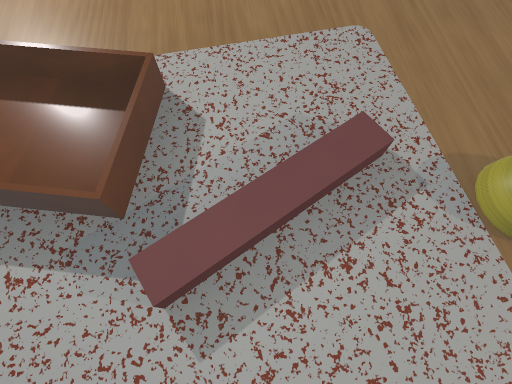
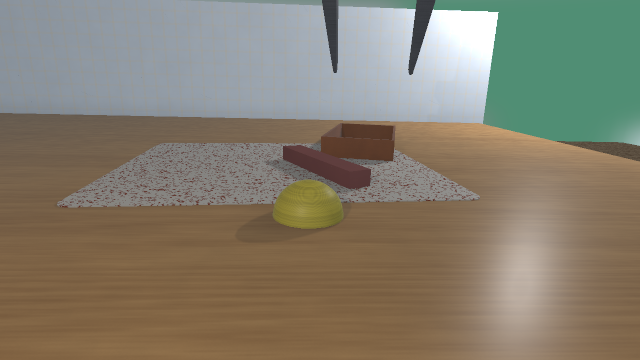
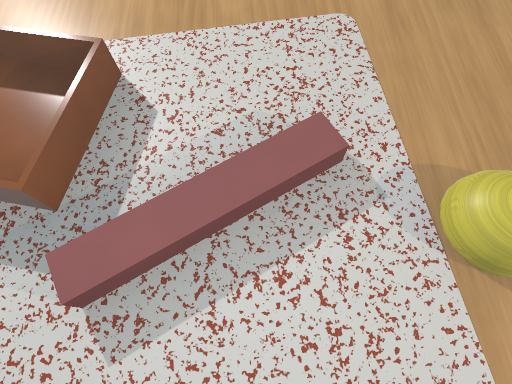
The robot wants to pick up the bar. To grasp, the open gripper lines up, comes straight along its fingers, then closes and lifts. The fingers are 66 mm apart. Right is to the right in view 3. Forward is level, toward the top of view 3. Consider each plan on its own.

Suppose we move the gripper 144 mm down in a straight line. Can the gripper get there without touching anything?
No

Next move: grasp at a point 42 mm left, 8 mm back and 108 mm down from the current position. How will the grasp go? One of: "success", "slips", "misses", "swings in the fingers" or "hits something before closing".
slips

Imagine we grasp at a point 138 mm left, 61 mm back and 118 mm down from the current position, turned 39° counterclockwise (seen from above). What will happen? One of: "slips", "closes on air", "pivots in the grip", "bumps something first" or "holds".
holds

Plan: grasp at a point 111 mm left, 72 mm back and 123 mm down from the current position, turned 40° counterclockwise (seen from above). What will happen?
A finger hits the bar on the way in.

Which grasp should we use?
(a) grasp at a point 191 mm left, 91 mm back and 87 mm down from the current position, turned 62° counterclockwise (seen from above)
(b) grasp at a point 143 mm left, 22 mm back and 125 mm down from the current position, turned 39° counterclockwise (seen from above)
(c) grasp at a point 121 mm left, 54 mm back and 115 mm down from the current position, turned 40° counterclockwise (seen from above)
(c)

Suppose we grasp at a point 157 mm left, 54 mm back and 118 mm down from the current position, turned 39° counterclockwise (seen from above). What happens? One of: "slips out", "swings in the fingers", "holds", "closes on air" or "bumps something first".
holds

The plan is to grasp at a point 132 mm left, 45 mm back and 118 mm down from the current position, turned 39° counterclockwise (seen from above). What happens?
It's held firmly, and lifts cleanly.

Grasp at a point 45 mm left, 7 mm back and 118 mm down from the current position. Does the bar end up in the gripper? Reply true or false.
false

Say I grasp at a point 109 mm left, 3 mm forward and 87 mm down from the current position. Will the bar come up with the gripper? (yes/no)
no
